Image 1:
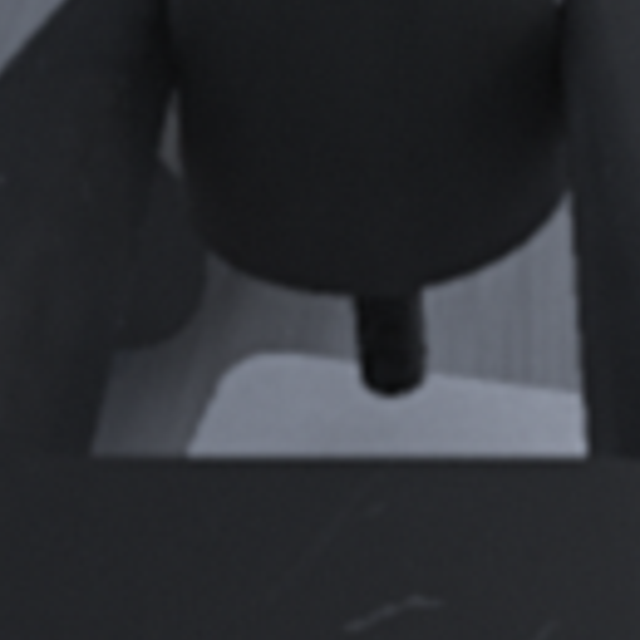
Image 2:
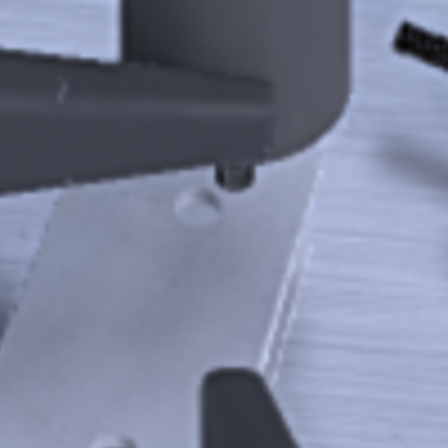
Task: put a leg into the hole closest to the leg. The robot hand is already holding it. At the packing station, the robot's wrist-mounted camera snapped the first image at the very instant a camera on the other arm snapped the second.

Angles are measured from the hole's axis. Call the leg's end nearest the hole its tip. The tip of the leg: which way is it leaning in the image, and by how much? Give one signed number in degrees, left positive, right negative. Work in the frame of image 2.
-2°
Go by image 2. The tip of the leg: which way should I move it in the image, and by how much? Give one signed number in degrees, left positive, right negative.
2°
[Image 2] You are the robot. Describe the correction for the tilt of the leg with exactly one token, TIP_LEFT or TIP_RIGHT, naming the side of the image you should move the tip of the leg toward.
TIP_LEFT
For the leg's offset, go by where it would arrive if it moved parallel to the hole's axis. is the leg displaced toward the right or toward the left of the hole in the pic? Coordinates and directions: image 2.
toward the right
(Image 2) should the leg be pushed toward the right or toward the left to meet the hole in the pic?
toward the left
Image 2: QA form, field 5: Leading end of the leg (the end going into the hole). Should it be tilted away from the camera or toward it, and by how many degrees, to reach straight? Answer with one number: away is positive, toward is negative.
3°
